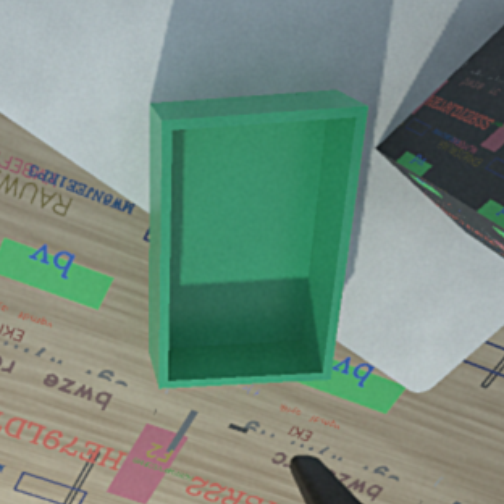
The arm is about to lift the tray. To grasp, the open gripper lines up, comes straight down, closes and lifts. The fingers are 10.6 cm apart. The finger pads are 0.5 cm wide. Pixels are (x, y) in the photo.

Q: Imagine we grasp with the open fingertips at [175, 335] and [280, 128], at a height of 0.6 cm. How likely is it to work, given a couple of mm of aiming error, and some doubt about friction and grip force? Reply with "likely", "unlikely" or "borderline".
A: unlikely
